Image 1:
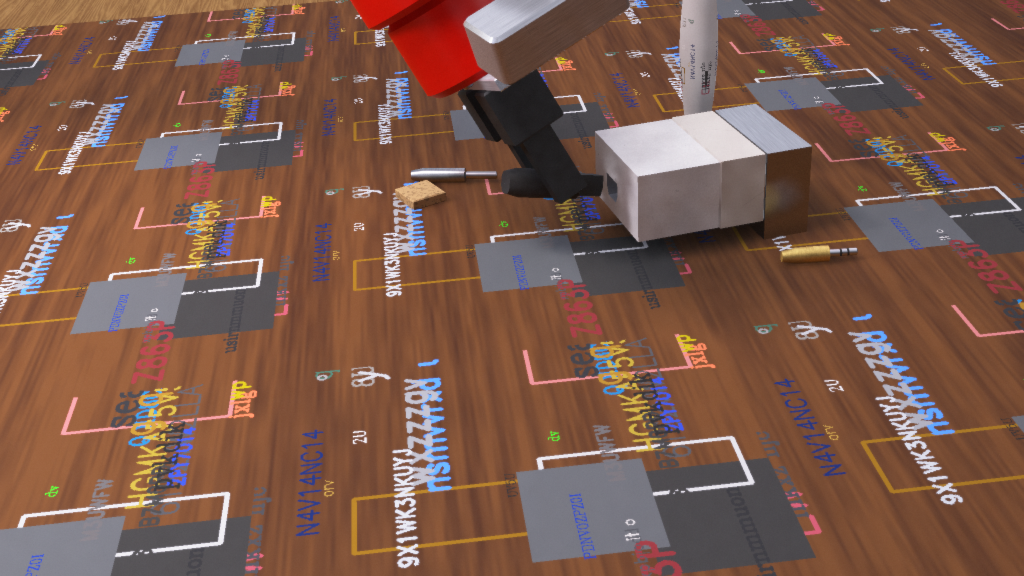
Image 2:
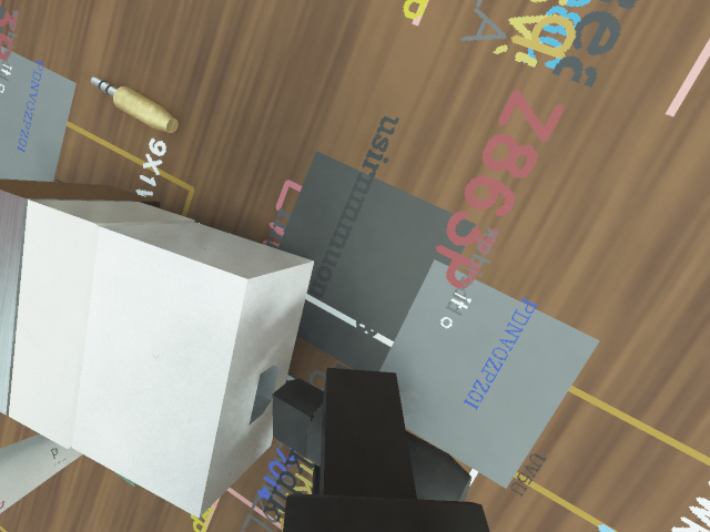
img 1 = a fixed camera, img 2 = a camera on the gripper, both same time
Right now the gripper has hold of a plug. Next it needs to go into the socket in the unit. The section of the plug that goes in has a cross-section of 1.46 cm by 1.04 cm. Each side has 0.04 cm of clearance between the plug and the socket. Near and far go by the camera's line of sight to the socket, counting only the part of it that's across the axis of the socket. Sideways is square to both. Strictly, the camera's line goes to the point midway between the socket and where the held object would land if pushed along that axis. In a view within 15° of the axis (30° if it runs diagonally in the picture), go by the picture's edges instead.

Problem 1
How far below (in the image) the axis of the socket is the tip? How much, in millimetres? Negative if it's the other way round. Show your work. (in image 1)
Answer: Tip at [597, 185], socket at [612, 188]
Gap along the axis ≈ 8.2 mm
Pushed straight in, it lands at [613, 182]
Its miss has a component of 5.8 px toward the top of the picture
Scale that way ≈ 2.01 px/mm
Offset = 5.8 / 2.01 = 2.9 mm
=> -2.9
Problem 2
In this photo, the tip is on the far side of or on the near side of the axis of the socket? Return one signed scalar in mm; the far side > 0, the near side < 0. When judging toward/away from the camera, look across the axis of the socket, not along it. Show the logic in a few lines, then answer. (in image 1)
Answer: Image 1: tip at [597, 185], socket at [612, 188]
Image 2: tip at [285, 403], socket at [265, 391]
Let g be the gap along the axis, d the offset away from image 1's camera, and s the offset downward in image 1
s ≈ -2.9 mm
In image 1 it looks 6.8 mm out along the axis: 0.95 g + 0.3 d = 6.8
In image 2 it looks 0.7 mm across the axis (down is positive): 0.53 d - 0.85 s = 0.7
Solving: g = 8.2 mm, d = -3.3 mm
=> -3.3
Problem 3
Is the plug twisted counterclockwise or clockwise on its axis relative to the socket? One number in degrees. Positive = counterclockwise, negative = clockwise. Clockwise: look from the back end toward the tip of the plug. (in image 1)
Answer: 18
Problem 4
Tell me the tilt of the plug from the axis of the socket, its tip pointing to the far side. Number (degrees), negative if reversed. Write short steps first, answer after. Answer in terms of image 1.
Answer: Tip at [597, 185]
30 mm back along its center line: [540, 183]
If it were straight, that would be at [539, 194]
The difference has a component of 1.5 px to the near side
At about 0.51 px/mm, that's 1.5 / 0.51 = 2.9 mm
Its back end leans asin(2.9 / 30) = 6° that way, so its tip points to the far side
=> 6
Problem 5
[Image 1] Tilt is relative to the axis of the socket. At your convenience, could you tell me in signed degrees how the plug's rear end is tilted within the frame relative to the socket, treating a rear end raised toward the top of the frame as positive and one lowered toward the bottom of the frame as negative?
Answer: +11°
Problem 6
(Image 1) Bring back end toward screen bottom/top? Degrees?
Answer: Toward screen bottom, 11°
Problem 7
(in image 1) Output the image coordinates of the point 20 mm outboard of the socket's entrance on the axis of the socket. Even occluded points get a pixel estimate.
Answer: [574, 195]
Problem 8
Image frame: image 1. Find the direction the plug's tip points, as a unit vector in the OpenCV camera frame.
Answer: [0.95, 0.00, 0.32]
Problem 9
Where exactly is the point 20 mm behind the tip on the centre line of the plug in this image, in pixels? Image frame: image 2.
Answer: [349, 441]
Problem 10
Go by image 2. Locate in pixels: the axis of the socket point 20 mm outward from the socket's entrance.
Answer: [330, 420]
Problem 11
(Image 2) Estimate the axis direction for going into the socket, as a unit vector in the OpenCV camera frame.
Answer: [-0.92, -0.29, 0.27]
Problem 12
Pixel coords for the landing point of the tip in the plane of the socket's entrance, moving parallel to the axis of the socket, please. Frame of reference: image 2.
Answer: [258, 391]
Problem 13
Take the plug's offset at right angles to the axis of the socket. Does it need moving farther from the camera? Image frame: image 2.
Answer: Yes.
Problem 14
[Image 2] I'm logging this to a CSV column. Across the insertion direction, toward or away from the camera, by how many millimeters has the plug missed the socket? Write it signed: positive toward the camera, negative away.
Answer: 4.4
